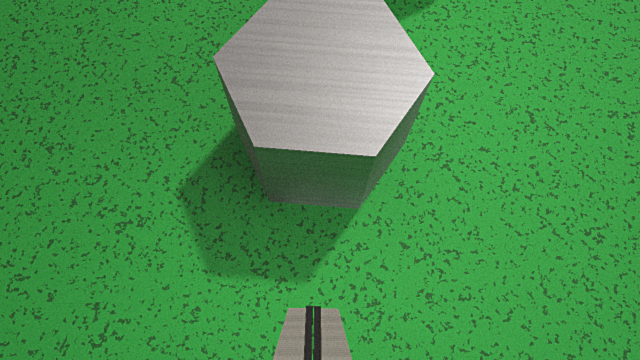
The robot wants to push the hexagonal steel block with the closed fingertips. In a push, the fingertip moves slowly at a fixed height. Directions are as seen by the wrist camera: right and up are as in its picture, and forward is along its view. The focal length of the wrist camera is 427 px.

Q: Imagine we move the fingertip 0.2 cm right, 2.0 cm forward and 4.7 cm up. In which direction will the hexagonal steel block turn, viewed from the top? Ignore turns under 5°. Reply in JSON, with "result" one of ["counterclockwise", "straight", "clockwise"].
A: {"result": "straight"}

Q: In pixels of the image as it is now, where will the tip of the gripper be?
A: (321, 125)

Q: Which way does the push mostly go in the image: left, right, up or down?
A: up
